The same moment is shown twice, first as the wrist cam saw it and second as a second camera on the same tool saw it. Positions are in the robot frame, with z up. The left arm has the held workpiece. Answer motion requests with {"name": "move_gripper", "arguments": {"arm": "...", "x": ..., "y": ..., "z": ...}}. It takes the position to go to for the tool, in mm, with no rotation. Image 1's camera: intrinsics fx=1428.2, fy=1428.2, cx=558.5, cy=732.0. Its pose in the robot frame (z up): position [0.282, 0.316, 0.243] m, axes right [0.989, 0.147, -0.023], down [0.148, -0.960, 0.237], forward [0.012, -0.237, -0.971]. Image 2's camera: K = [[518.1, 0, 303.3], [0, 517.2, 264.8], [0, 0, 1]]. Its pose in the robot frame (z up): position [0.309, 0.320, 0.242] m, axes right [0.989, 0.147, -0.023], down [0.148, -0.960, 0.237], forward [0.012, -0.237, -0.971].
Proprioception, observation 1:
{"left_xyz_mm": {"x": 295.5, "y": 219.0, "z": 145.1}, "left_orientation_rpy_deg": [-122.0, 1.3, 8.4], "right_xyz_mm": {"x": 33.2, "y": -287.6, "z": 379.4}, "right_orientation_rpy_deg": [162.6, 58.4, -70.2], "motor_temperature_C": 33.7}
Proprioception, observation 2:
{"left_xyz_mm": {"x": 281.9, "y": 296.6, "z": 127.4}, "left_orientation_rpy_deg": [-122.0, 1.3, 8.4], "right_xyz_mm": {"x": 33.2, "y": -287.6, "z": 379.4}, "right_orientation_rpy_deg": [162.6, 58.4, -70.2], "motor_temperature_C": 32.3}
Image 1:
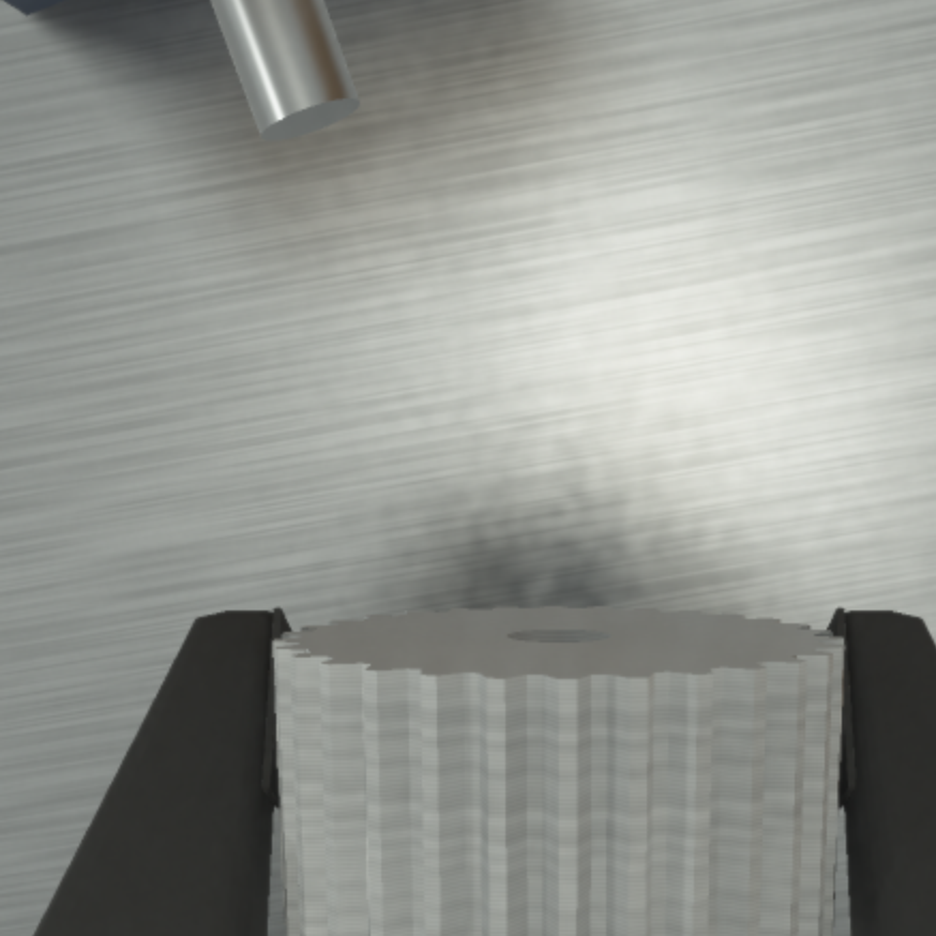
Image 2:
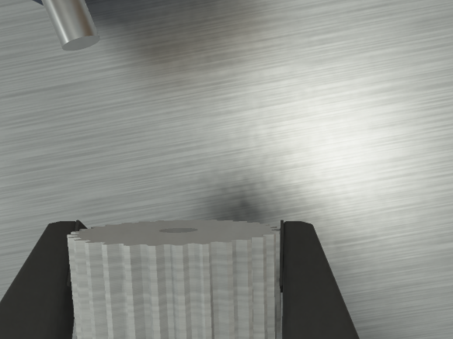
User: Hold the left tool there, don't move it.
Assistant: {"name": "move_gripper", "arguments": {"arm": "left", "x": 281.9, "y": 296.6, "z": 127.4}}

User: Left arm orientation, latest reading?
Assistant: [-122.0, 1.3, 8.4]

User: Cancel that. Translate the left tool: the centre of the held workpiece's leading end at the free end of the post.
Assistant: {"name": "move_gripper", "arguments": {"arm": "left", "x": 257.8, "y": 331.9, "z": 124.8}}
